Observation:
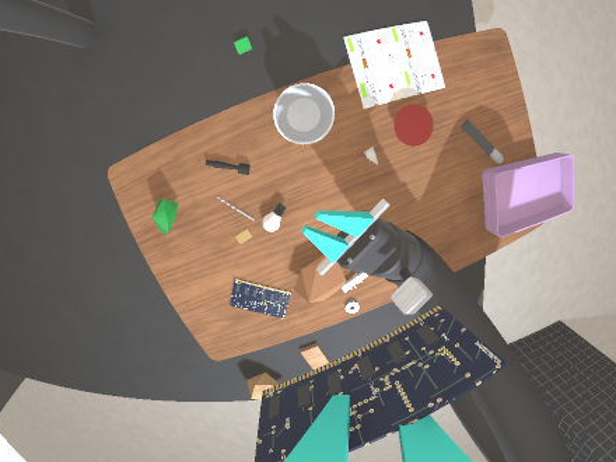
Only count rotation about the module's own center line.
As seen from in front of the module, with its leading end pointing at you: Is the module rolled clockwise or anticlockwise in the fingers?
clockwise
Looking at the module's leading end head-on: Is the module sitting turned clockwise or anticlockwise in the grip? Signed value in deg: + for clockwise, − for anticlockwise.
+24
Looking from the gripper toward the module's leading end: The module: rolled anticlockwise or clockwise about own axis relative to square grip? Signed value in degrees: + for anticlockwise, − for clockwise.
+24
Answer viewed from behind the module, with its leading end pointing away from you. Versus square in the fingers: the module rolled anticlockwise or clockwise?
anticlockwise
